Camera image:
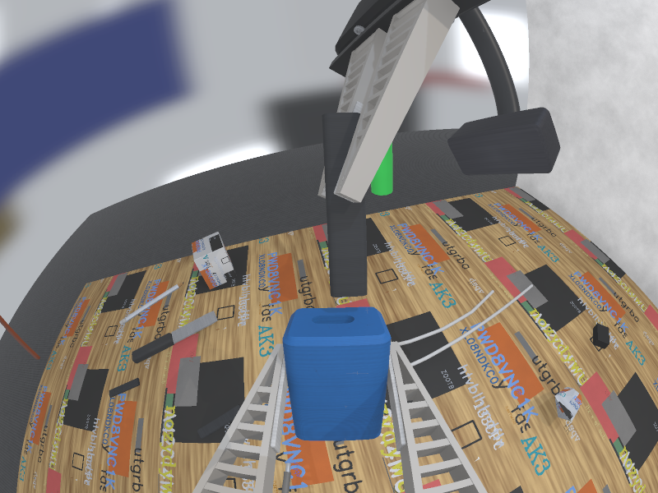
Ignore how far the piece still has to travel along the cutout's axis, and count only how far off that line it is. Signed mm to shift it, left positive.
4.9 mm

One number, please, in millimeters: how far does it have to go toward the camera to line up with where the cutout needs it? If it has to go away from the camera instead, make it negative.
+3.4 mm

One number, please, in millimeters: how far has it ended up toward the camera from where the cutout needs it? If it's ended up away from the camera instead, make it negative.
-3.4 mm

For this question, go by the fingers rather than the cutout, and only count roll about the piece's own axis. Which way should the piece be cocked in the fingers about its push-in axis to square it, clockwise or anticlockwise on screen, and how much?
anticlockwise, 24.2°
